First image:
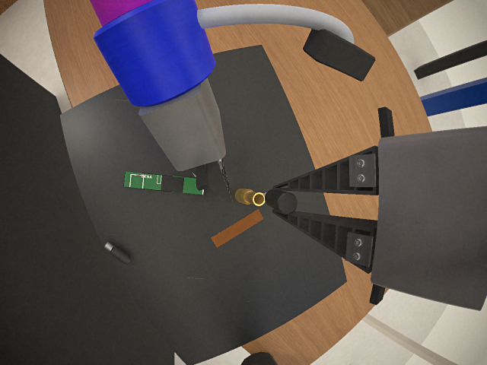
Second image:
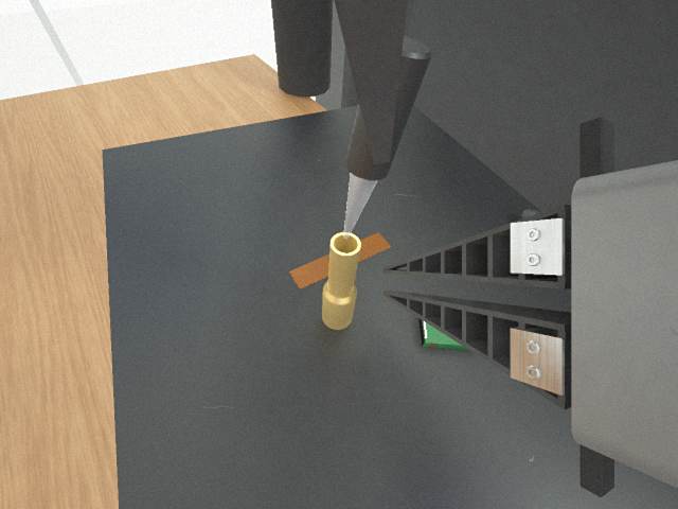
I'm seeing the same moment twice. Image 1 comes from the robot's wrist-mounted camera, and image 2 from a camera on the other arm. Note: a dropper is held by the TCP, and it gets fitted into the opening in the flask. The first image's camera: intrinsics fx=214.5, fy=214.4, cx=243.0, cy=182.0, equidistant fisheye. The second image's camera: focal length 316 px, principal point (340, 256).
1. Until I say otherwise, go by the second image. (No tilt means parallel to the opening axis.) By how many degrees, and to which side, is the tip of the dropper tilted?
7° to the left
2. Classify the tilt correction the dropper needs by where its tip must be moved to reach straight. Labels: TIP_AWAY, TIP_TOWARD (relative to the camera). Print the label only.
TIP_AWAY
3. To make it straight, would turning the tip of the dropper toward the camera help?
No
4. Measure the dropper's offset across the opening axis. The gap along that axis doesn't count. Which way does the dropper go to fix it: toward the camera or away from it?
Away from the camera, 6.5 mm.
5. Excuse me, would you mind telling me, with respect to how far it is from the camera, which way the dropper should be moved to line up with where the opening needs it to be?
Farther from the camera
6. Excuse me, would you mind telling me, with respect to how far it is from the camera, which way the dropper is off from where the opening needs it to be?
Too near the camera
